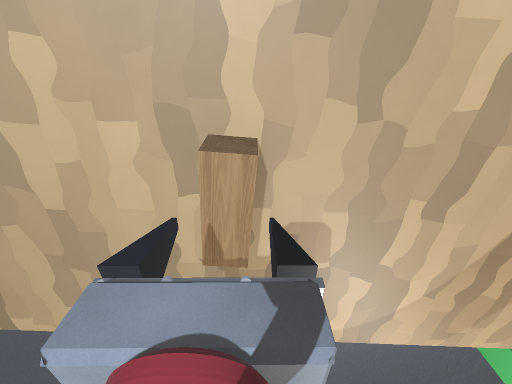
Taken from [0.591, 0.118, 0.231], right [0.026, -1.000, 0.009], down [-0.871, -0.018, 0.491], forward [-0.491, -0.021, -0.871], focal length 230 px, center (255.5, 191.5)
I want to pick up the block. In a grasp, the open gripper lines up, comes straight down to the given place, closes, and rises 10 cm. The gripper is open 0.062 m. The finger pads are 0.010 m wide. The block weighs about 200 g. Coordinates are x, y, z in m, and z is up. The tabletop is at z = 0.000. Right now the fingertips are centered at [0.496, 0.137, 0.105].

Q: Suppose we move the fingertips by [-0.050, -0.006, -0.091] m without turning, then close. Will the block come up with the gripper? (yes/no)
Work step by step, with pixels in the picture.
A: Open fingertips: [212, 208] and [267, 209]
Their height above the table: 0.014 m
Way in: a finger hits the block at [206, 232].
Answer: no

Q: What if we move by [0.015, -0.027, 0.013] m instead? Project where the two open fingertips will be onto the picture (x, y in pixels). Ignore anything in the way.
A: [213, 216] and [316, 216]

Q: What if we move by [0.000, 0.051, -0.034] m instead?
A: [125, 195] and [203, 195]
